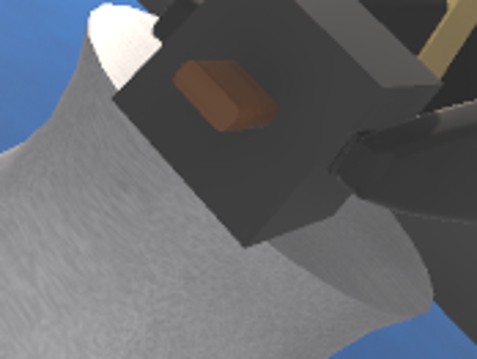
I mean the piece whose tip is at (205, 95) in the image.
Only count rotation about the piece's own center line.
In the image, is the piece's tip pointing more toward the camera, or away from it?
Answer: toward

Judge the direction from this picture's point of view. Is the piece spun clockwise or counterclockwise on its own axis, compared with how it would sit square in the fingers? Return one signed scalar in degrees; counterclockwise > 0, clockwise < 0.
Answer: -8
